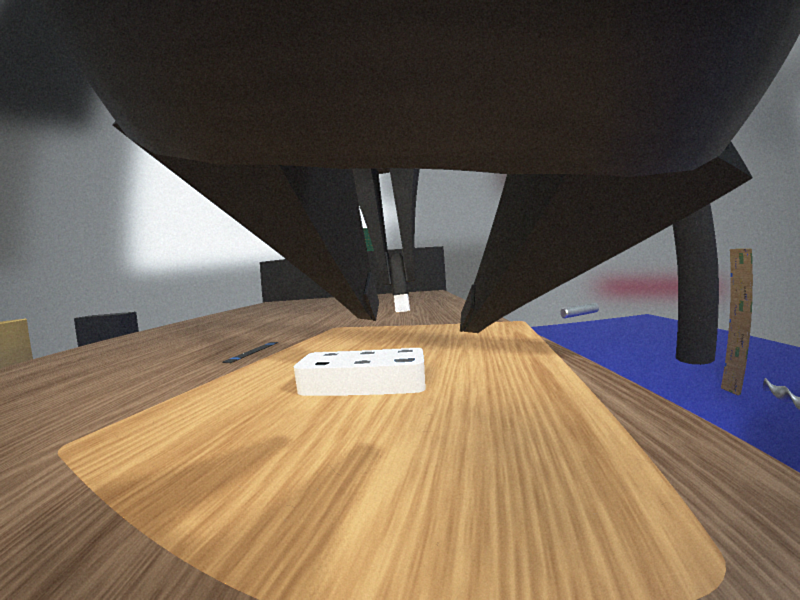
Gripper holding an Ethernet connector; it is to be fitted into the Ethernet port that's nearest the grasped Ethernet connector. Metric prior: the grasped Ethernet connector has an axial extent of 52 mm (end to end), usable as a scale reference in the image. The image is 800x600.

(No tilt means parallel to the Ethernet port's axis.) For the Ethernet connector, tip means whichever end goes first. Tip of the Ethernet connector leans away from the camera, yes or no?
No
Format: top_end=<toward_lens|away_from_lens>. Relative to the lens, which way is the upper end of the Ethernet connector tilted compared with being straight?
top_end=away_from_lens
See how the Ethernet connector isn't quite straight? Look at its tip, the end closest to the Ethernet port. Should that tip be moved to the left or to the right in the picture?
Left
